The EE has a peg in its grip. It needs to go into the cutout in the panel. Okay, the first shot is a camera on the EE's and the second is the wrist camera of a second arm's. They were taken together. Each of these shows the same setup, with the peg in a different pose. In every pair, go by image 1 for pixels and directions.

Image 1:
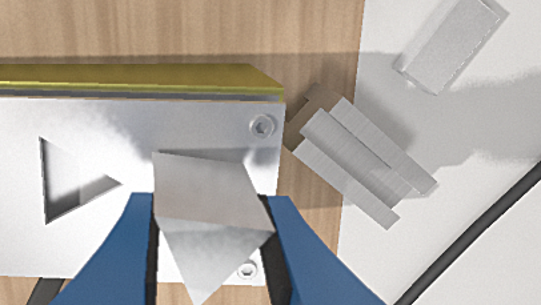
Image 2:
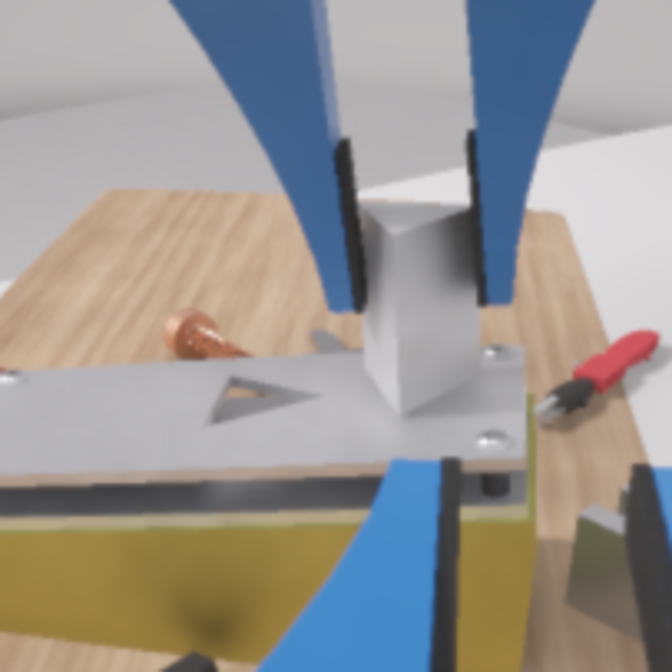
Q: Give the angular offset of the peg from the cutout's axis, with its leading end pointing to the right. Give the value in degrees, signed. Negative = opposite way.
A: -3
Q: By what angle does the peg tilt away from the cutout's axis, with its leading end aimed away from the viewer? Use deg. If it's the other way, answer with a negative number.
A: -1
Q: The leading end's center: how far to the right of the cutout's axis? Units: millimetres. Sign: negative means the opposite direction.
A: 31.3
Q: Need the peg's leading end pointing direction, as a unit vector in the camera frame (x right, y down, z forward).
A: [-0.01, -0.42, 0.91]

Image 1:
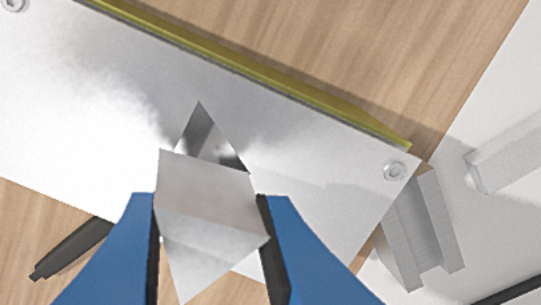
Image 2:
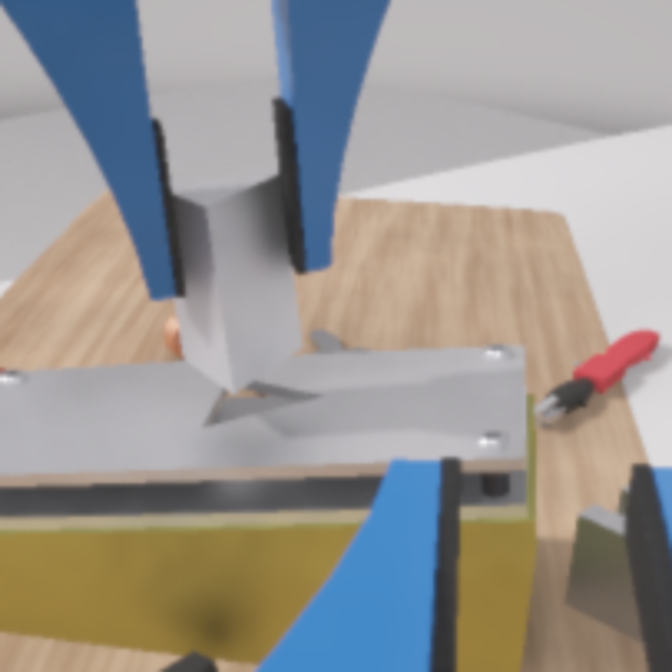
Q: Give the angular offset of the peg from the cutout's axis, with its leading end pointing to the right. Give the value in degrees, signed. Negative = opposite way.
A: 0
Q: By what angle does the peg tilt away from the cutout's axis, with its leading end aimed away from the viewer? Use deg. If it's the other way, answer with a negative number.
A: 0
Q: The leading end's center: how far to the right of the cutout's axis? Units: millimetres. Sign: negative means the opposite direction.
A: -2.8
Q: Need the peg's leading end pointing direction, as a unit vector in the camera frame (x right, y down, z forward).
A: [0.05, -0.39, 0.92]

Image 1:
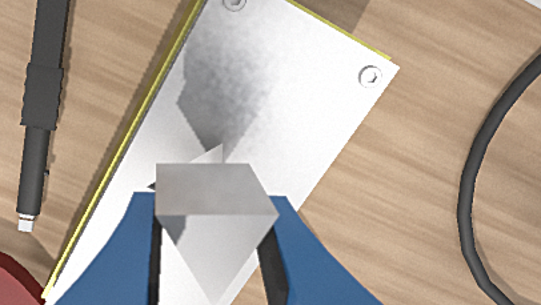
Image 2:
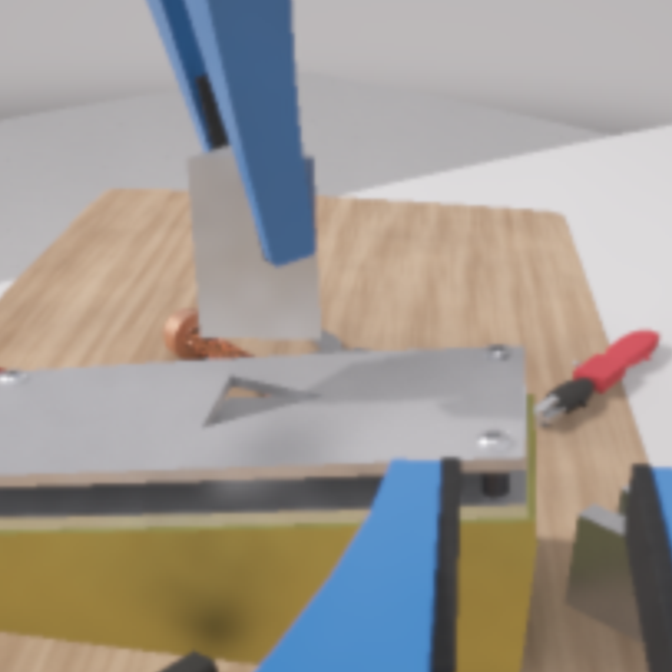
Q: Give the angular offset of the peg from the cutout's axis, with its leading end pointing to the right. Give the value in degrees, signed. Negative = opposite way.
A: -2
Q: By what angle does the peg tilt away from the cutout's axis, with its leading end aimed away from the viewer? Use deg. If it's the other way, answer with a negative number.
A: 3
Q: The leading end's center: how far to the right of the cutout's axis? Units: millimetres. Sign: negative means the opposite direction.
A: 1.1
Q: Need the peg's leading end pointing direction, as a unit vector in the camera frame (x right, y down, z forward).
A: [0.02, -0.34, 0.94]

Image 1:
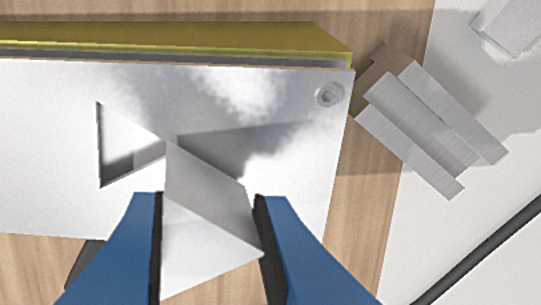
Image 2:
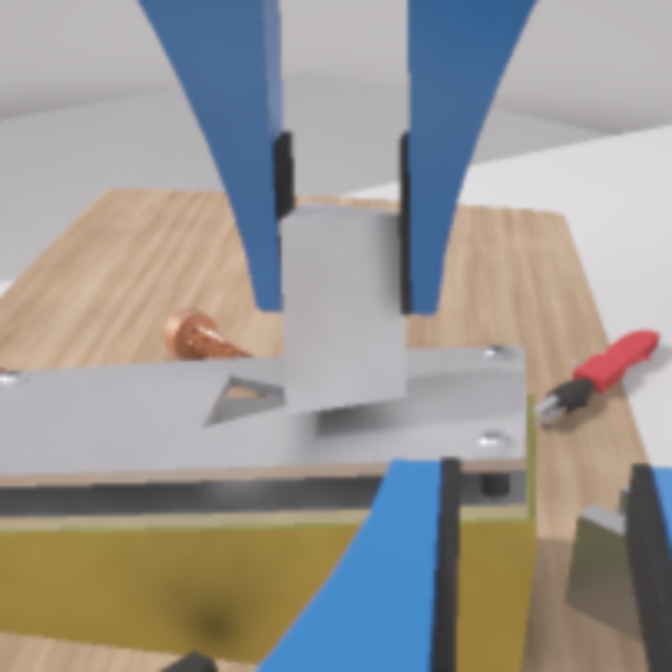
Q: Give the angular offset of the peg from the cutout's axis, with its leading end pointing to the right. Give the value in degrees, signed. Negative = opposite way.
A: -3
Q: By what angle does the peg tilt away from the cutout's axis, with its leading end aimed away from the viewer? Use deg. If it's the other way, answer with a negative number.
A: 7
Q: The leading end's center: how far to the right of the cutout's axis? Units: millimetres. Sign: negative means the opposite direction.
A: 18.9
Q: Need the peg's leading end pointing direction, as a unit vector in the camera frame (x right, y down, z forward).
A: [0.05, -0.39, 0.92]
